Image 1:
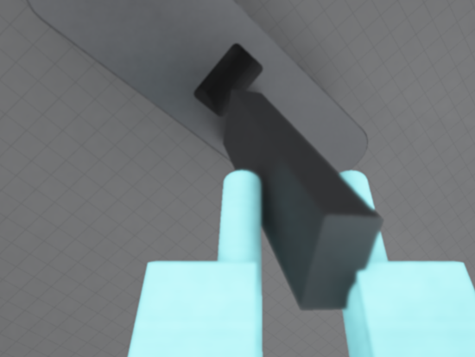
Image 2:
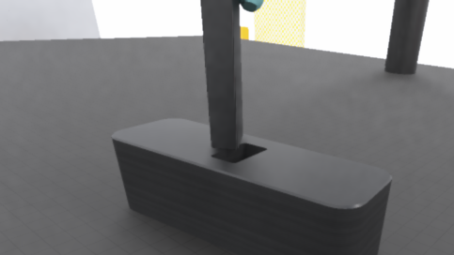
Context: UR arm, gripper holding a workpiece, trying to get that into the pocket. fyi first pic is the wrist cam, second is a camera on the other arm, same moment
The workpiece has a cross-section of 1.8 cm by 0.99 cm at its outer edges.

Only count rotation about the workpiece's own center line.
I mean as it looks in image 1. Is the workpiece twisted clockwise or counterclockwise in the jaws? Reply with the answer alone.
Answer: clockwise
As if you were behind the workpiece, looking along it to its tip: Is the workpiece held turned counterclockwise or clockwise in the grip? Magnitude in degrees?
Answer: clockwise, 11 degrees
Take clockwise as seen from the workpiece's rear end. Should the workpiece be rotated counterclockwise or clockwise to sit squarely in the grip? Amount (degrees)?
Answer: counterclockwise, 11 degrees
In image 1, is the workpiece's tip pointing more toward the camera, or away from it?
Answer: away
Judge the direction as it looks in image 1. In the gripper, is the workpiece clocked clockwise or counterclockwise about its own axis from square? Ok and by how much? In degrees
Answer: clockwise, 11 degrees
